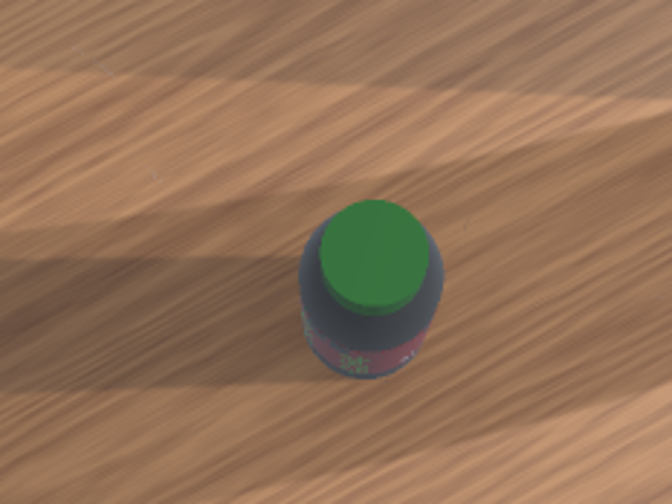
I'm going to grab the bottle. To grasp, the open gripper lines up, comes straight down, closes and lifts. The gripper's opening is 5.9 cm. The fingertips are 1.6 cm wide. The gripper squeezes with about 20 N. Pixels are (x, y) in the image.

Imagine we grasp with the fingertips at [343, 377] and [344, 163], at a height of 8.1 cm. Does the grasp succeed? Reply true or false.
true
